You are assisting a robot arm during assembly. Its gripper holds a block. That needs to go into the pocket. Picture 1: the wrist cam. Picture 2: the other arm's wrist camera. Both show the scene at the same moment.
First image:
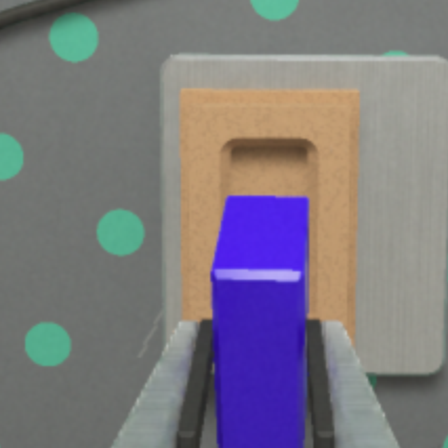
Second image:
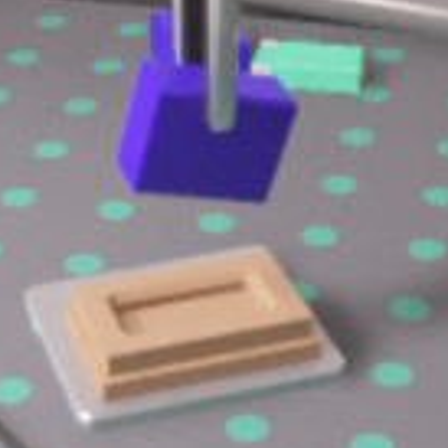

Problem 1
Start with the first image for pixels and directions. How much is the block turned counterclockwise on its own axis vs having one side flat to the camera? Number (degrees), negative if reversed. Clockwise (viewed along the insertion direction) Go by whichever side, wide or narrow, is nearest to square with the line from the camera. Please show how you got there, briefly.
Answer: Across its leading end, its midline runs from (234, 279) to (303, 281)
Square to the camera, that would run from (234, 276) to (303, 284)
So it's rolled about 6° counterclockwise
=> +6
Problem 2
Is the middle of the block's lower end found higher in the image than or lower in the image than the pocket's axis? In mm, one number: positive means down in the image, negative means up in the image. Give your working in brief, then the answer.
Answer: Leading end at (268, 280), pocket at (268, 235)
Gap along the axis ≈ 28.3 mm
Pushed straight in, it lands at (269, 235)
Its miss has a component of 0.2 px up in the image
Scale that way ≈ 5.28 px/mm
Offset = 0.2 / 5.28 = 0.0 mm
=> 0.0
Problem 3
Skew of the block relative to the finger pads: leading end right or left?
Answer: right
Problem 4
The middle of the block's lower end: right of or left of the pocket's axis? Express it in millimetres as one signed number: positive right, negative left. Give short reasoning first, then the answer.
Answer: Leading end at (268, 280), pocket at (268, 235)
Gap along the axis ≈ 28.3 mm
Pushed straight in, it lands at (269, 235)
Its miss has a component of 1.0 px right
Scale that way ≈ 5.44 px/mm
Offset = 1.0 / 5.44 = 0.2 mm
=> +0.2
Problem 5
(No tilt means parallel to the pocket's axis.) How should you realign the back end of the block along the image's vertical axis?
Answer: Tilt it up
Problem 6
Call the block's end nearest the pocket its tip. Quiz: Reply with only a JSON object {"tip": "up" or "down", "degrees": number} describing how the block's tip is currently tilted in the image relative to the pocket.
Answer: {"tip": "up", "degrees": 15}
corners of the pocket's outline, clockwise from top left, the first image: (229, 147), (309, 148), (306, 321), (229, 321)
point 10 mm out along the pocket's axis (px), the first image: (268, 250)
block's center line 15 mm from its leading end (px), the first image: (262, 335)
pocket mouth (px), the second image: (190, 301)
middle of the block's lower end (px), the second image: (190, 185)
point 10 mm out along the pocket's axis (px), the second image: (191, 262)
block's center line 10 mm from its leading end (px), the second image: (203, 141)
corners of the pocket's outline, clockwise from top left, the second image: (112, 297), (248, 272), (269, 305), (130, 331)
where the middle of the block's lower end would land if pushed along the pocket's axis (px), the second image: (190, 301)
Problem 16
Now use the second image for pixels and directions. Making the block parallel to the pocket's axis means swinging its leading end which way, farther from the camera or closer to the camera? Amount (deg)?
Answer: 2 deg farther
